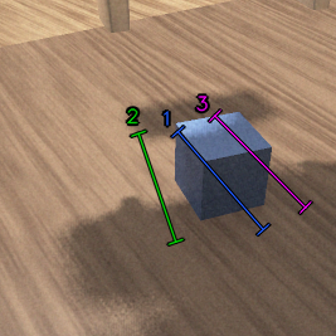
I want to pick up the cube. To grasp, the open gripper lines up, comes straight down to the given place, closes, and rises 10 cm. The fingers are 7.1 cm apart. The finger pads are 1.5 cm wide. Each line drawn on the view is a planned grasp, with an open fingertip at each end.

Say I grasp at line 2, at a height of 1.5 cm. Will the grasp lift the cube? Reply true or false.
false
